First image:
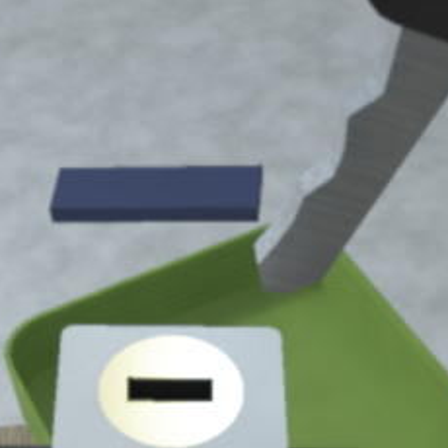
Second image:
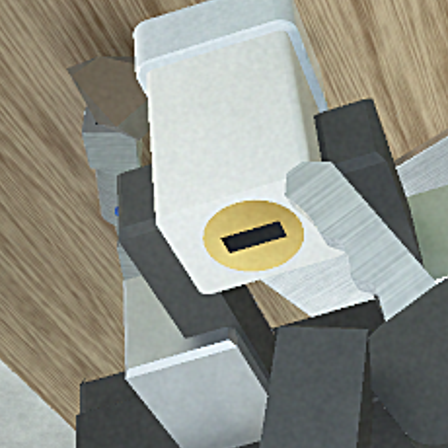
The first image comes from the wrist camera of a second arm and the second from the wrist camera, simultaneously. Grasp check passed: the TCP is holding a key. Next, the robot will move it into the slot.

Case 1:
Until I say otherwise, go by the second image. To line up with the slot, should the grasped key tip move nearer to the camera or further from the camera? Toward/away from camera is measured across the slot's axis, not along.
Further
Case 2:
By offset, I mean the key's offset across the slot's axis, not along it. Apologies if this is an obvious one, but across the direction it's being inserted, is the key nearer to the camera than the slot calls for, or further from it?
nearer
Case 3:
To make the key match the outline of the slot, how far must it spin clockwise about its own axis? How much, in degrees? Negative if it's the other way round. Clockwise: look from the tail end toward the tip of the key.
6
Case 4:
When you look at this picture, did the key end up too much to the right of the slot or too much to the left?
right
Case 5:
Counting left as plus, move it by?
7.1 mm
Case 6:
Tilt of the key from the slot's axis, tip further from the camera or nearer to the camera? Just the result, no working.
Further
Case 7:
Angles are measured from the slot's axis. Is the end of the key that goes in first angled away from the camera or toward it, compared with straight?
away
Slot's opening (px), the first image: (170, 390)
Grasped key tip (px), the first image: (271, 282)
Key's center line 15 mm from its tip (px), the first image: (345, 166)
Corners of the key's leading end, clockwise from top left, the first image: (258, 269), (280, 274), (283, 294), (262, 289)
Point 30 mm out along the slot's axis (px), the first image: (173, 123)
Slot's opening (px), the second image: (254, 237)
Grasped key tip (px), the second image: (298, 174)
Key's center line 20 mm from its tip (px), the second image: (374, 265)
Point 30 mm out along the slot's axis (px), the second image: (276, 410)
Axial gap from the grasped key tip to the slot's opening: 3.3 mm
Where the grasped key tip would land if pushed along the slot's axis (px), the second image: (295, 157)
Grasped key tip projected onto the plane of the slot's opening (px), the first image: (268, 305)
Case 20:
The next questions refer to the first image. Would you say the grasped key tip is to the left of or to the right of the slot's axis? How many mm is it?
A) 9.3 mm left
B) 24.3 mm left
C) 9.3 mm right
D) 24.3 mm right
C
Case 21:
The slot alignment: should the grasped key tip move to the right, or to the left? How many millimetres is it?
9.3 mm left
